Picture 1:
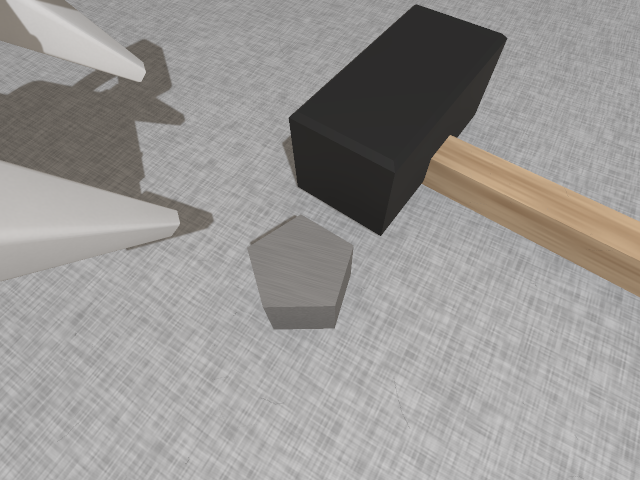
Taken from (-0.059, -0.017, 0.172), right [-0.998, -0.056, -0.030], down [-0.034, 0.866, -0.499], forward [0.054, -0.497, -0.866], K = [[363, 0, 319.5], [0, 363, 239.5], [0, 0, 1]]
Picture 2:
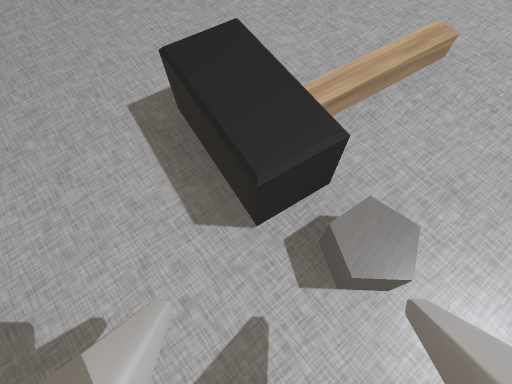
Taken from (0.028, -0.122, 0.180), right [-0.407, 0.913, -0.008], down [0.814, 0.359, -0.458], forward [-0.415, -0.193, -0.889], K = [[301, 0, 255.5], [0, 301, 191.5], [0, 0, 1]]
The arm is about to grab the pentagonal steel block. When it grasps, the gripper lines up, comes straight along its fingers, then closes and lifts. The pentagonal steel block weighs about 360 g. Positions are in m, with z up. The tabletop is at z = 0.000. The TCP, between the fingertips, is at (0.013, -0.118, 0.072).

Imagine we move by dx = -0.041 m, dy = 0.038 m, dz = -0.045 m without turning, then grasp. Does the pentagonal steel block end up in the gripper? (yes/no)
yes
